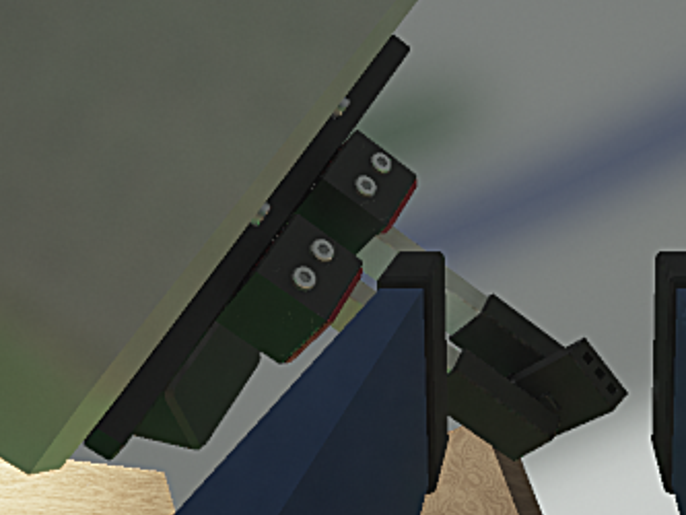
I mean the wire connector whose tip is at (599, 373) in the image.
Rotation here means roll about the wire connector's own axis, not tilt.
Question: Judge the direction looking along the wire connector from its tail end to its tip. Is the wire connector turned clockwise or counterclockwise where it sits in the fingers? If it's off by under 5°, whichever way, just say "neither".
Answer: Counterclockwise
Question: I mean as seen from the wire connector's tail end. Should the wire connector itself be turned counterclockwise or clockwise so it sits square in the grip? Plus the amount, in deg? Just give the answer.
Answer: Clockwise, 17°
